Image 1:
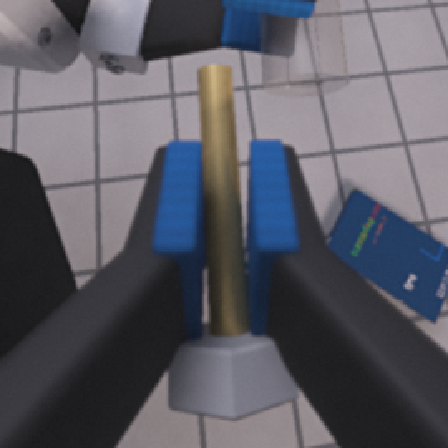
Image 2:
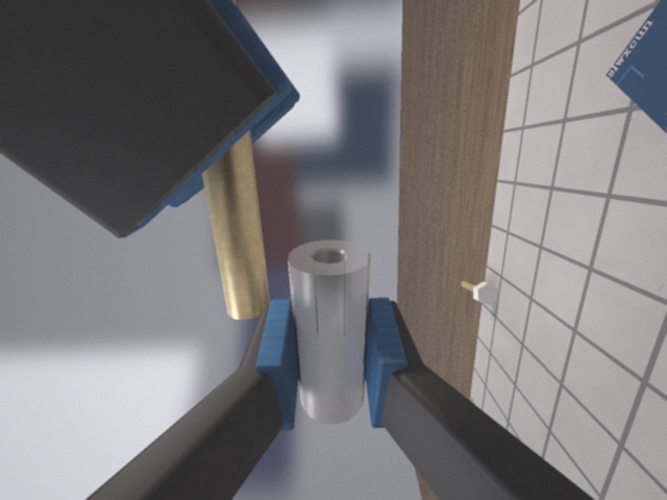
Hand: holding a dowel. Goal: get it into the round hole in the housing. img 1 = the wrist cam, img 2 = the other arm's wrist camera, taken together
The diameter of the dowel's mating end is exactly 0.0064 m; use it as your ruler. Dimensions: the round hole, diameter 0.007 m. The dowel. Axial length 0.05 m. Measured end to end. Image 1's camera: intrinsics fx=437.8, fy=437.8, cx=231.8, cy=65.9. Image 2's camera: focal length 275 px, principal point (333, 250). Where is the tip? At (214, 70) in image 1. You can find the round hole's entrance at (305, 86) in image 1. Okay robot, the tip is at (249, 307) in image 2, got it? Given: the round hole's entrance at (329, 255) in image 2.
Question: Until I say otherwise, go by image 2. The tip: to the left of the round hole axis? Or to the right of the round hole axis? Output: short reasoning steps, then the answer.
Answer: Tip at (249, 307), round hole at (329, 255)
Gap along the axis ≈ 0.3 mm
Pushed straight in, it lands at (249, 308)
Its miss has a component of 81.3 px to the left
Scale that way ≈ 5.37 px/mm
Offset = 81.3 / 5.37 = 15.1 mm
Answer: left
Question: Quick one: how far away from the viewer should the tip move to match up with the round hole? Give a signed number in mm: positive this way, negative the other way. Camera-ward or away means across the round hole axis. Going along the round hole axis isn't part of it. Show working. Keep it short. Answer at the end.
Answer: Image 2: tip at (249, 307), round hole at (329, 255)
Image 1: tip at (214, 70), round hole at (305, 86)
Let g be the gap along the axis, d the offset away from image 2's camera, and s the offset to the right in image 2
s ≈ -15.2 mm
In image 2 it looks -7.8 mm out along the axis: 0.91 g + 0.42 d + 0.06 s = -7.8
In image 1 it looks -16.1 mm across the axis (right is positive): 1.0 d - 0.07 s = -16.1
Solving: g = 0.4 mm, d = -17.2 mm
Answer: 17.2
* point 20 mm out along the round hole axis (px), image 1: (313, 183)
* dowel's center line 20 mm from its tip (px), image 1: (221, 183)
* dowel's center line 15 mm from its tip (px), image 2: (235, 212)
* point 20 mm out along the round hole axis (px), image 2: (327, 160)
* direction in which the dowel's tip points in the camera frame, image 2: [0.01, 0.93, 0.37]
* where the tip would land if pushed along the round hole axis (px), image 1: (214, 68)
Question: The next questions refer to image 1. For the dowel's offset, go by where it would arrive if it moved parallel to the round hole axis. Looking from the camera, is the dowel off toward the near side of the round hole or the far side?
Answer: Near side
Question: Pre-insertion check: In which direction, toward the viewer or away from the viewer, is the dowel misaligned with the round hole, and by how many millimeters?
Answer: Toward the viewer, 14.7 mm
